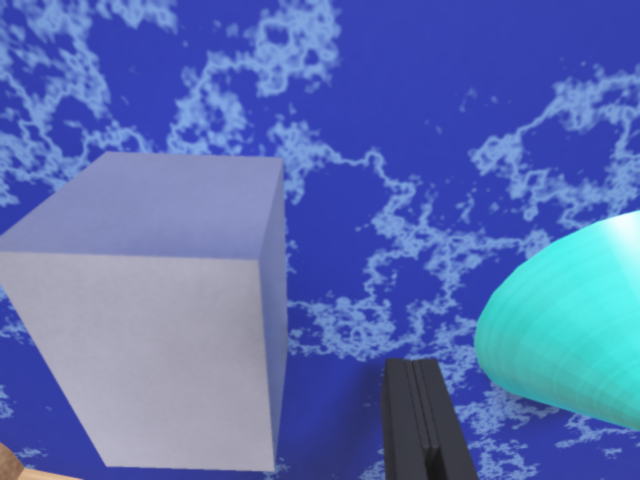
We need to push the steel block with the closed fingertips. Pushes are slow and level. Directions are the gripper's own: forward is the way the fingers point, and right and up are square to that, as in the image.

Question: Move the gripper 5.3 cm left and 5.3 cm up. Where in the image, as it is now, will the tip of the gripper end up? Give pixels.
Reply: [190, 226]

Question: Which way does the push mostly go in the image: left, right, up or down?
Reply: left

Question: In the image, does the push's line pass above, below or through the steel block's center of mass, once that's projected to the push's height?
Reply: Above it

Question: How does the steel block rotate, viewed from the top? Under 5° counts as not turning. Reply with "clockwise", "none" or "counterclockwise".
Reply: counterclockwise

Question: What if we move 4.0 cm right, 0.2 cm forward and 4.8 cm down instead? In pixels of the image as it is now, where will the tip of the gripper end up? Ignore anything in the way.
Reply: [501, 457]

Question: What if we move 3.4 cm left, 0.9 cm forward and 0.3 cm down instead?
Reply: [293, 360]

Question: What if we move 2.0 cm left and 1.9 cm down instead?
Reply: [335, 417]
